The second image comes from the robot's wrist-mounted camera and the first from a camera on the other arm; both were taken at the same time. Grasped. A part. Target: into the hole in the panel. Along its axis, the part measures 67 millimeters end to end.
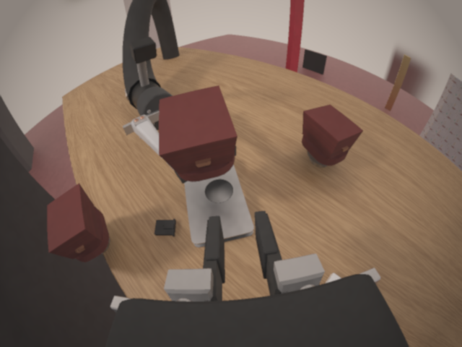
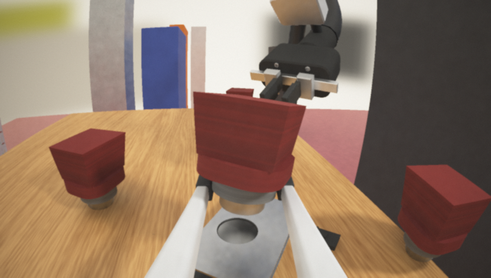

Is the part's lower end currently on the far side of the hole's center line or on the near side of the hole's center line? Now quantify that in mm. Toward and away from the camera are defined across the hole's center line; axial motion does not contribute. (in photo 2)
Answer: Near side, 12.3 mm
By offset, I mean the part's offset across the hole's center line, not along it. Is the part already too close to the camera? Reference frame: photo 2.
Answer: Yes
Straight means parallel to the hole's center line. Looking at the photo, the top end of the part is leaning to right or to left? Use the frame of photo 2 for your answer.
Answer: right
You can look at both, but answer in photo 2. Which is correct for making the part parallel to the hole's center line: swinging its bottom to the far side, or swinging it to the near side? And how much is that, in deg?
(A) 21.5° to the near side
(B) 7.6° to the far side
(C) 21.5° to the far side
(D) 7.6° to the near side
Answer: B
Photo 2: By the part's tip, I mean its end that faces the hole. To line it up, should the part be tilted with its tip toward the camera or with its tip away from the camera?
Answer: Tilt it 7.6° with its tip away from the camera.
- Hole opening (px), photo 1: [218, 190]
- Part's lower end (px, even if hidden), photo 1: [206, 164]
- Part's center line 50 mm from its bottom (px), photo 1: [196, 130]
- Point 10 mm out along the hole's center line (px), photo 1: [218, 185]
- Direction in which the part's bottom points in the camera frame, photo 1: [0.05, 0.49, 0.87]
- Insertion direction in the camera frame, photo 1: [0.04, 0.63, 0.77]
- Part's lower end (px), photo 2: [241, 204]
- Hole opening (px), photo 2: [237, 230]
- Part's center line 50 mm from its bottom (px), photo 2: [253, 127]
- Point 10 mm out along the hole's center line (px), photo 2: [237, 219]
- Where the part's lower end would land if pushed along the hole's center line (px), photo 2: [240, 241]
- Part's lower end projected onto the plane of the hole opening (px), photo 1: [211, 184]
